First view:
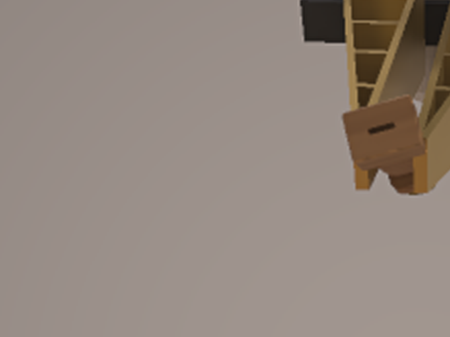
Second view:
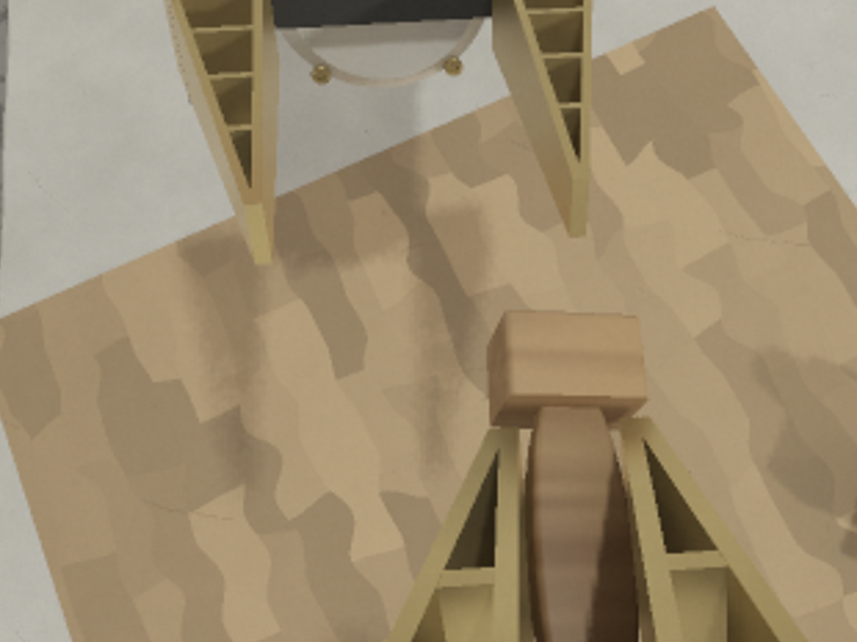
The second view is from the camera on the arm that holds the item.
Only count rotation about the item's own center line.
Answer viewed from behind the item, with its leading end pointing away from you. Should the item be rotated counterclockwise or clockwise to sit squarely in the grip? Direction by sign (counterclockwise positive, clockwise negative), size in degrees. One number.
17.5
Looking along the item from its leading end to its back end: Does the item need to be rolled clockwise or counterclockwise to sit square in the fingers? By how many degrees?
clockwise, 17.5°
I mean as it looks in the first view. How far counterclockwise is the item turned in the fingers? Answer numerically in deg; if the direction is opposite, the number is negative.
17.5
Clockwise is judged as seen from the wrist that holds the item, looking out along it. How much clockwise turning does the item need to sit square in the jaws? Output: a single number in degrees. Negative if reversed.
-17.5
